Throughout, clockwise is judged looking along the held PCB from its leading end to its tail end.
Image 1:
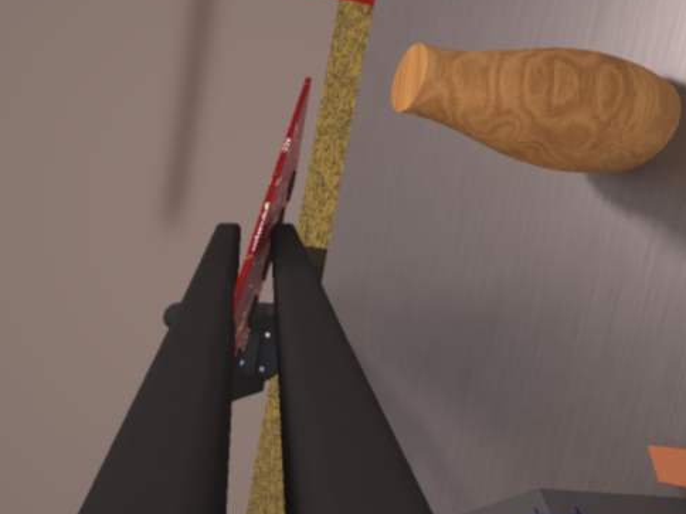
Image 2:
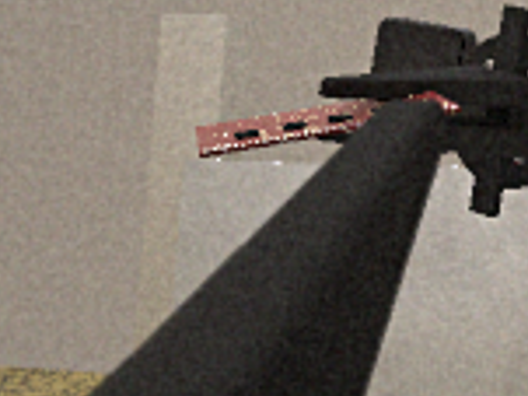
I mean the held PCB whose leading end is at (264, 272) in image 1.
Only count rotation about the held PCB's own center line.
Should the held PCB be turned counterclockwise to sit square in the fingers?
No
